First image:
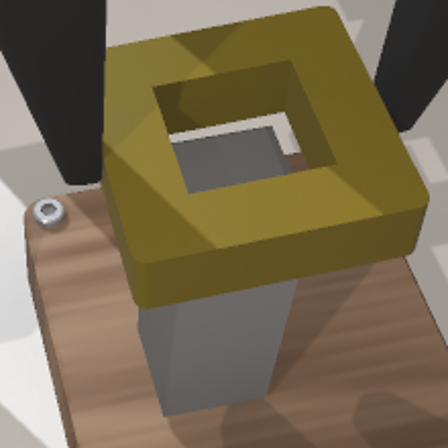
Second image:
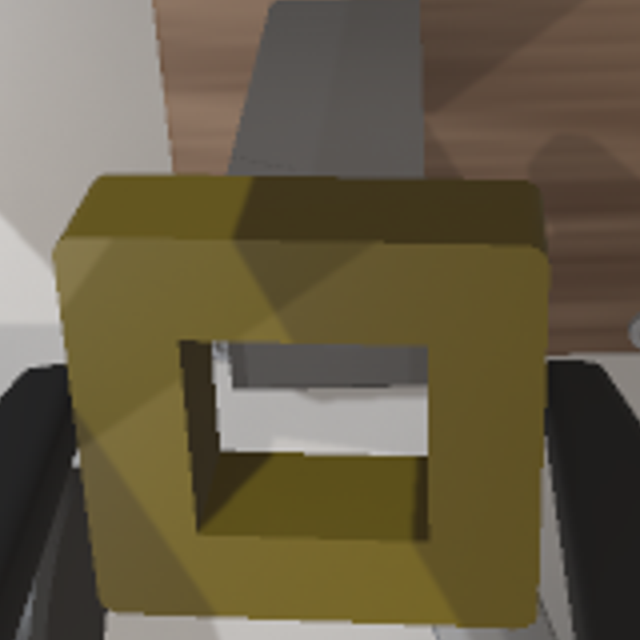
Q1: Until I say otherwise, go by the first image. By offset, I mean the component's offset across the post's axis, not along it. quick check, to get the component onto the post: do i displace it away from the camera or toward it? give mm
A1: away from the camera, 2.6 mm
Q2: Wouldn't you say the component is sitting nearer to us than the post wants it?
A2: Yes
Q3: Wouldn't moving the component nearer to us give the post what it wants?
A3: No
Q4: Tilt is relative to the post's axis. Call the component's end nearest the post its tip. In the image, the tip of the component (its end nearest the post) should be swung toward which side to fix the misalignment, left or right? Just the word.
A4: left
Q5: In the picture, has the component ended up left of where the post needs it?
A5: No
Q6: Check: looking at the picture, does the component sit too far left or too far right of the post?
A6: Too far right
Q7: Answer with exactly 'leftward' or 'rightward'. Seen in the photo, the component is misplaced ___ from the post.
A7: rightward
